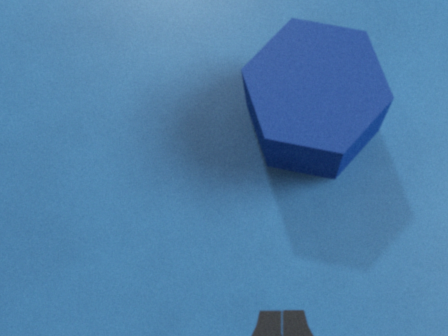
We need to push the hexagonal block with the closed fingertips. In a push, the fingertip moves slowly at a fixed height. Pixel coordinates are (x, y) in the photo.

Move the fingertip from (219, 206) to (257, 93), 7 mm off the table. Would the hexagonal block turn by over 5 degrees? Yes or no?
Yes
